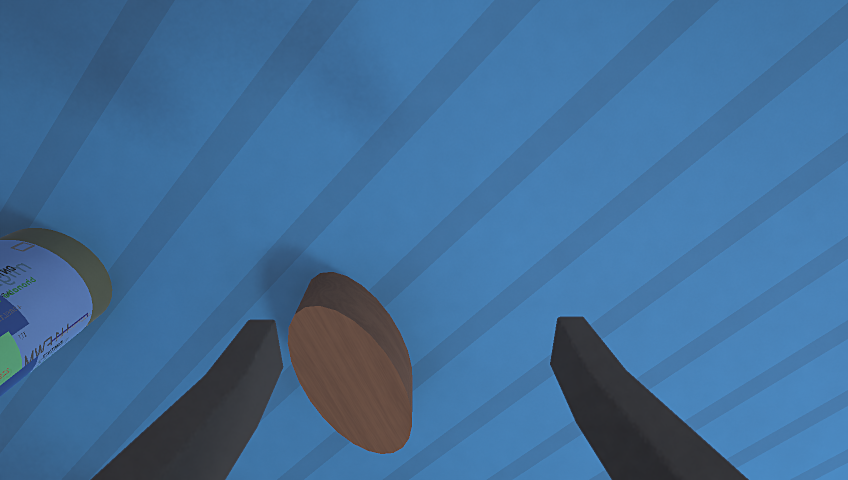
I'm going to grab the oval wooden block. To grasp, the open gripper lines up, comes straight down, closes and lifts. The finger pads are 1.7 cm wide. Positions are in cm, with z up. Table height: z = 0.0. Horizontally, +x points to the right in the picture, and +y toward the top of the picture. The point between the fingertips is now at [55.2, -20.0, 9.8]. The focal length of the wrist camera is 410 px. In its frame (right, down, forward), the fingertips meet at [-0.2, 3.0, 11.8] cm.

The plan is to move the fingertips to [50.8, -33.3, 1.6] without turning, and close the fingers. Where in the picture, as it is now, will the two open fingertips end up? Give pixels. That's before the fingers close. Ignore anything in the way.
[279, 437] and [411, 435]

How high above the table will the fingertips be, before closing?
1.6 cm

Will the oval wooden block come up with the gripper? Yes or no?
No

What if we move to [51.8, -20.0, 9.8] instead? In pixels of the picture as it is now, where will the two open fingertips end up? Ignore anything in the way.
[159, 346] and [436, 343]

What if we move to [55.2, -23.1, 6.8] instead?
[314, 358] and [519, 356]

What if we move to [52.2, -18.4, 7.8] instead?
[199, 262] and [449, 260]

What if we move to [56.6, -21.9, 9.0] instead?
[340, 374] and [582, 371]

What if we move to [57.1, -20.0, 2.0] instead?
[372, 236] and [542, 234]

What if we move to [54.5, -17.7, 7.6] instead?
[270, 239] and [521, 237]

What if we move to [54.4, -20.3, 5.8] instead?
[292, 282] and [500, 280]

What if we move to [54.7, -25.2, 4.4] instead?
[322, 361] and [493, 359]
